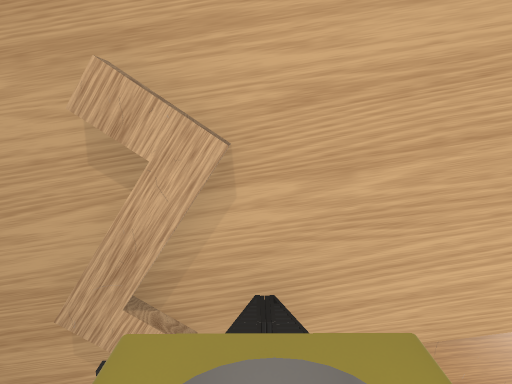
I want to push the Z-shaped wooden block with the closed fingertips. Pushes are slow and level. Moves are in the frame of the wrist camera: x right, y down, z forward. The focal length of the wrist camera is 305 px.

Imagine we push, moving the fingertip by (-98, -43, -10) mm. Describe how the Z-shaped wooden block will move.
It slides, and turns clockwise by about 40° (seen from above).

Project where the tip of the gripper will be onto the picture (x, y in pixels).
(59, 223)

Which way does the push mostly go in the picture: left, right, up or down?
left
